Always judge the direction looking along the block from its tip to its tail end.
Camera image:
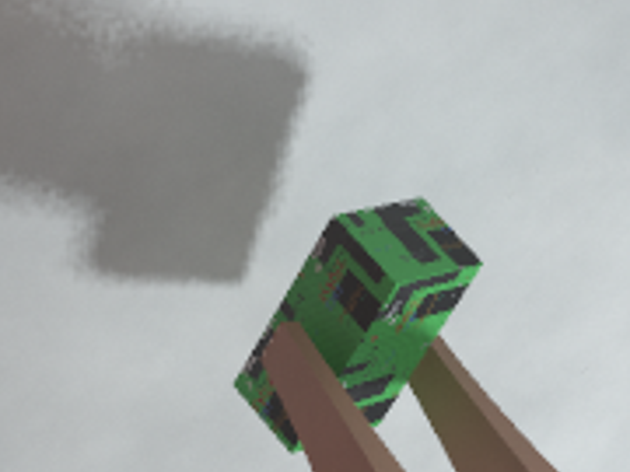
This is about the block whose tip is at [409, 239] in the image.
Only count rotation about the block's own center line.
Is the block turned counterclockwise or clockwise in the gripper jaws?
counterclockwise
